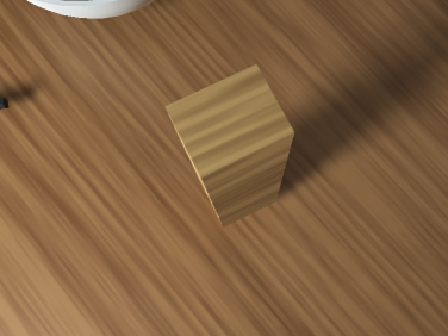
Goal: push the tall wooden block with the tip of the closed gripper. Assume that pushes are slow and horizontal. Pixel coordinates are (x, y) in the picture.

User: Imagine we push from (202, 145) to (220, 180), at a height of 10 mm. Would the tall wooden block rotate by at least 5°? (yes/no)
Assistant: yes
